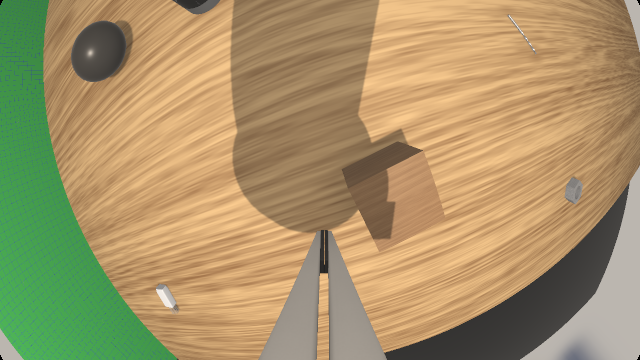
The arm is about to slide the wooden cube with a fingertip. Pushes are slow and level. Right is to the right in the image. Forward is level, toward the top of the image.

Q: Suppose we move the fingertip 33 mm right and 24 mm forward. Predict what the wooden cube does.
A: It slides, and turns clockwise by about 10° (seen from above).

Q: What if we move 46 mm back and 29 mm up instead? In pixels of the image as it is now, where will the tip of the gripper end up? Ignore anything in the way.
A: (323, 311)

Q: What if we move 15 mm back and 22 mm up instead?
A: (323, 272)

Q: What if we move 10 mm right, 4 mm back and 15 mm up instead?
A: (339, 252)
